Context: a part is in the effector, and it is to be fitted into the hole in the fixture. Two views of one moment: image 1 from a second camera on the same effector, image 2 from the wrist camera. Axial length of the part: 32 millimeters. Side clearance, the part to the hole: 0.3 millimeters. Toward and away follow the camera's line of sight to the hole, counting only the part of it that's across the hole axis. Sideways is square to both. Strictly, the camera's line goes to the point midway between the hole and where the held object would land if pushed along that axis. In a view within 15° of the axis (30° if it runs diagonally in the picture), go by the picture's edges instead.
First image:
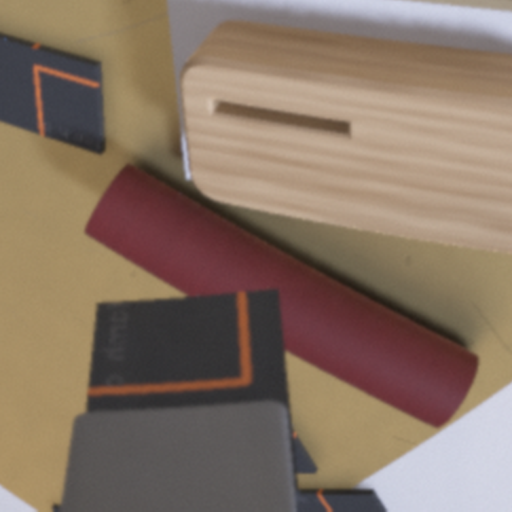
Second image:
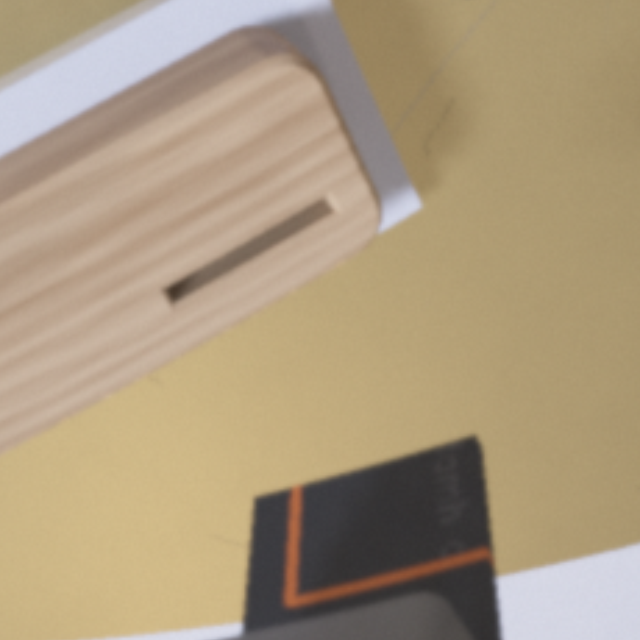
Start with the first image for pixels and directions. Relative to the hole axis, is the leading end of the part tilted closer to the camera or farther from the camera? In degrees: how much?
11° farther

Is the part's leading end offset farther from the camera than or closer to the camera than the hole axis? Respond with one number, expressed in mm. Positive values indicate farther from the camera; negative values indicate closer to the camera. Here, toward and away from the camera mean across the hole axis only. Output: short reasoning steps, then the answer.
The first image: leading end at [187, 300], hole at [277, 118]
The second image: leading end at [366, 472], hole at [252, 251]
Let g be the gap along the axis, d the offset away from the first image's camera, and s the offset to the right in the first image
s ≈ 2.9 mm
In the first image it looks 27.1 mm out along the axis: 0.65 g + 0.76 d - 0.01 s = 27.1
In the second image it looks 25.0 mm out along the axis: 0.54 g - 0.71 d - 0.45 s = 25.0
Solving: g = 45.0 mm, d = -2.8 mm
Answer: -2.8

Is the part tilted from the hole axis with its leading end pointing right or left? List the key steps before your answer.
Leading end at [187, 300]
10 mm back along its center line: [187, 357]
If it were straight, that would be at [154, 352]
The difference has a component of 30.0 px right
At about 7.99 px/mm, that's 30.0 / 7.99 = 3.8 mm
Its rear end leans asin(3.8 / 10) = 22° that way, so its leading end points left
Answer: left
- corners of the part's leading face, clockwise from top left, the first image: [96, 301], [278, 287], [279, 297], [99, 311]
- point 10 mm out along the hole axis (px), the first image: [256, 152]
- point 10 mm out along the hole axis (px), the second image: [277, 286]
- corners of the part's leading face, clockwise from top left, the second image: [253, 495], [475, 432], [482, 445], [262, 507]
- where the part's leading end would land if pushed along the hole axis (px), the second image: [230, 273]
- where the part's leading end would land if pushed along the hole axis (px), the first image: [299, 116]

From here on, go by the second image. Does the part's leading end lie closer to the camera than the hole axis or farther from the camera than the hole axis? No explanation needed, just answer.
farther

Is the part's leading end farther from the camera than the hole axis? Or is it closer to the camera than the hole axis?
farther
